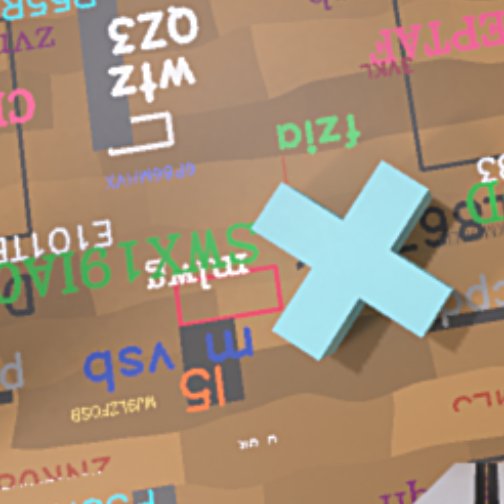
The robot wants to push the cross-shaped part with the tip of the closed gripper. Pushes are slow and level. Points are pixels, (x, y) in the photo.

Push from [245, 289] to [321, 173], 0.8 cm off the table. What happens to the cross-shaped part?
It slides, and turns clockwise by about 45° (seen from above).
